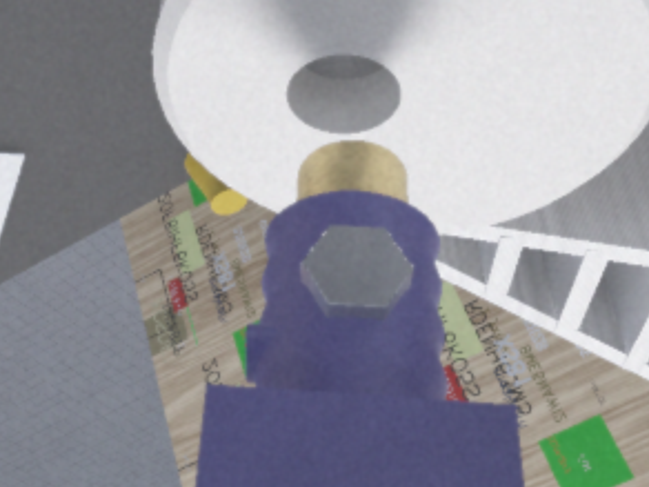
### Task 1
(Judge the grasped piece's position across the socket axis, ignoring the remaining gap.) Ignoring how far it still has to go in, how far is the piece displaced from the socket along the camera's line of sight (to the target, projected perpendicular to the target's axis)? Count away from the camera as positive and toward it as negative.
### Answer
-1.2 mm
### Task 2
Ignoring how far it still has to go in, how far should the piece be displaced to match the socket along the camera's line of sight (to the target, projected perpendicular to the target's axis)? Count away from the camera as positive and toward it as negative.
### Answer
+1.2 mm
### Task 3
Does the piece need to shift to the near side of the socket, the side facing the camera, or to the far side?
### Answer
far
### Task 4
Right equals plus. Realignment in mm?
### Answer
-1.0 mm
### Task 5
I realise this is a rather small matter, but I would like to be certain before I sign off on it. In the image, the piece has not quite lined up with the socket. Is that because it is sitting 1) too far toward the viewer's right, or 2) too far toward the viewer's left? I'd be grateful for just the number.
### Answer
1
